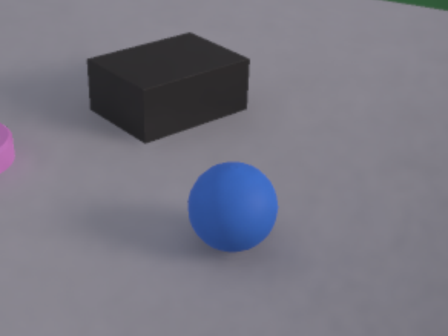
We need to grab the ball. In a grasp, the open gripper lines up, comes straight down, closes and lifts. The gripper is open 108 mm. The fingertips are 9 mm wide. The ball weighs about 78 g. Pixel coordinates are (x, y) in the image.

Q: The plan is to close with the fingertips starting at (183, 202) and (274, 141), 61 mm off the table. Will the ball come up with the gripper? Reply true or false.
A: false
